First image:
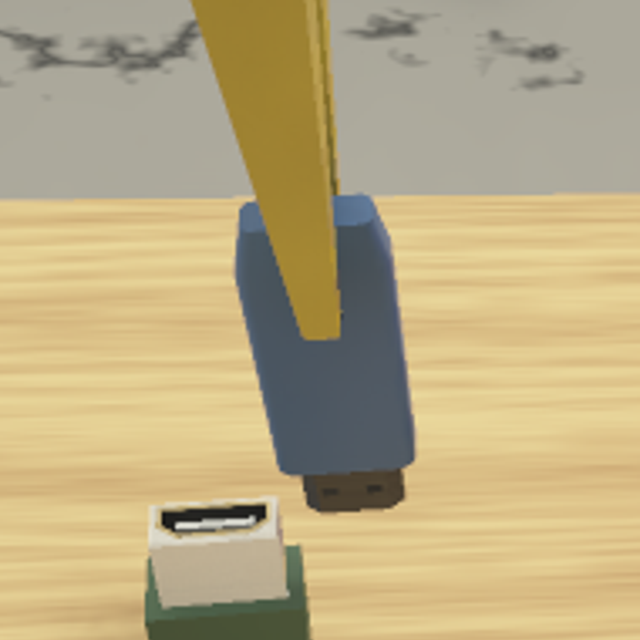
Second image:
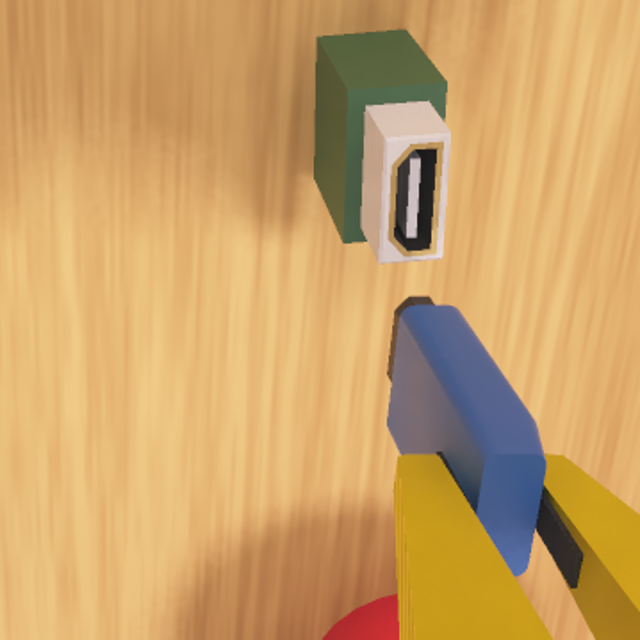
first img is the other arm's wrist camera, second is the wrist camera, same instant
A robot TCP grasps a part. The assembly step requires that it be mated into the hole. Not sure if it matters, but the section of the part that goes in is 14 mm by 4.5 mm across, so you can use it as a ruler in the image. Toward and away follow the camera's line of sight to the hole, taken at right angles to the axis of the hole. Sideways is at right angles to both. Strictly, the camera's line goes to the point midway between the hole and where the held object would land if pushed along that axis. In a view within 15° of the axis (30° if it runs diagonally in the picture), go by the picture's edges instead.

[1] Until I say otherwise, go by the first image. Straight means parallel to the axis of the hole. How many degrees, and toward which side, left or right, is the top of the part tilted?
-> 4 degrees, left

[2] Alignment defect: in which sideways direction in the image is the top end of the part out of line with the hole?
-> Left

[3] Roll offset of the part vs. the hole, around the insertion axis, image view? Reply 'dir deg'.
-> cw 5
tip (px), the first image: x=356, y=501
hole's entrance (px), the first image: x=213, y=519
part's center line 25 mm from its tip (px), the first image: x=331, y=361
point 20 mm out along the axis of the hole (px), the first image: x=194, y=409
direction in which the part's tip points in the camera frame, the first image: [0.02, 0.68, 0.74]
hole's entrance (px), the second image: x=414, y=201
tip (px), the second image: x=406, y=341
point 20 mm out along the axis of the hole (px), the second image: x=452, y=266
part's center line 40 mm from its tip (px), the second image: x=488, y=485
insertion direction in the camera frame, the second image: [0.00, -0.52, 0.85]
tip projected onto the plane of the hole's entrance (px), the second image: x=403, y=335
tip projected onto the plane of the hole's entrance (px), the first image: x=357, y=511

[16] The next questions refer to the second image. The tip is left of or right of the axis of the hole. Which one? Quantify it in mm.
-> left, 9.5 mm

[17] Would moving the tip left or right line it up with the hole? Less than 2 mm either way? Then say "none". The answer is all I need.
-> right

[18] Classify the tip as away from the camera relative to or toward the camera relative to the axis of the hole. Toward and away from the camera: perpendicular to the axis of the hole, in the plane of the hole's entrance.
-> away

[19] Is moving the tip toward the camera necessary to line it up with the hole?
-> yes

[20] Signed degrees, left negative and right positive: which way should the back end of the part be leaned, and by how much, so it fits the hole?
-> -2°

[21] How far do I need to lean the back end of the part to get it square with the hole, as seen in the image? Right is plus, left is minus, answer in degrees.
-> -2°

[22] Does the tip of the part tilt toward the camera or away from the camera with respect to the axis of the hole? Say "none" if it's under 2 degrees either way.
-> away

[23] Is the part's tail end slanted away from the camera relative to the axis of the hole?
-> no
